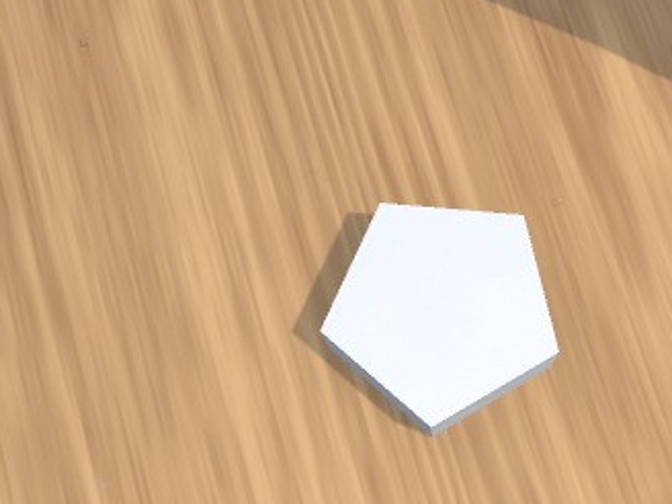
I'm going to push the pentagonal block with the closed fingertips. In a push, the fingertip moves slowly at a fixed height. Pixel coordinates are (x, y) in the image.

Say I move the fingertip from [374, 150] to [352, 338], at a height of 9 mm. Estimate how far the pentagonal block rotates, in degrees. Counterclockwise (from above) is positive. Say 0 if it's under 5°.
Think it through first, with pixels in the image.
In the image, it goes mostly down.
The center of mass is at [442, 314].
The push's line passes left of the center of mass.
Pushing down, left of the center of mass, turns it counterclockwise.
Answer: 47
